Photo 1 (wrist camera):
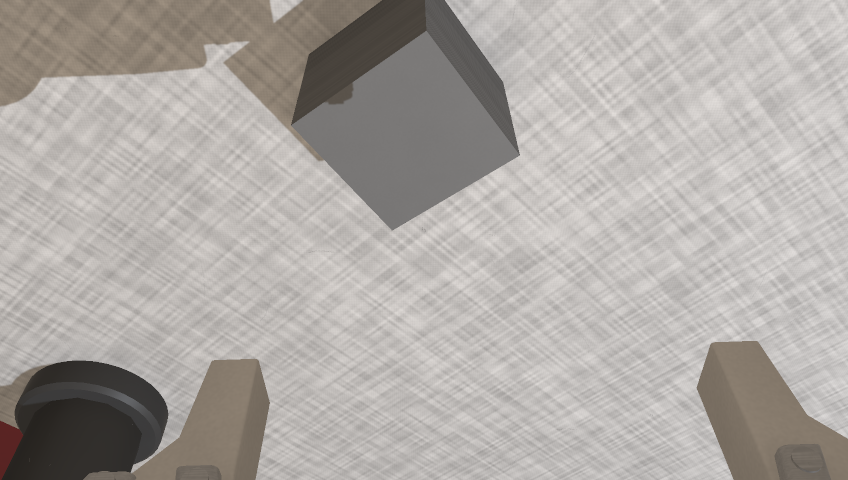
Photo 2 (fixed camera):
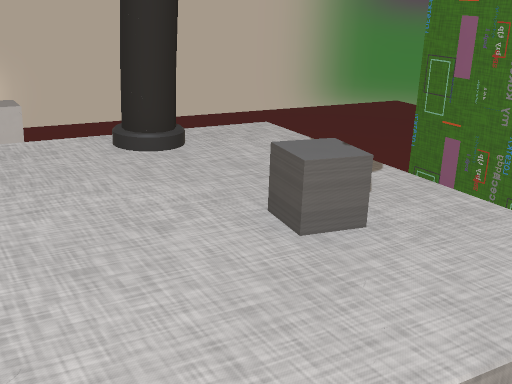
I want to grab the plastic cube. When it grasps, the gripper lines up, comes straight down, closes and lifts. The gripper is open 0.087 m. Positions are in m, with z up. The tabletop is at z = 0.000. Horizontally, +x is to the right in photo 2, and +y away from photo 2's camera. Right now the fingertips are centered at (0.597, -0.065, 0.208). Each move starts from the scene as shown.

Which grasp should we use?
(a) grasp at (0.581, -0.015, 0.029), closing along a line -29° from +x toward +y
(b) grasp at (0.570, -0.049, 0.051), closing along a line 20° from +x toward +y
(b)
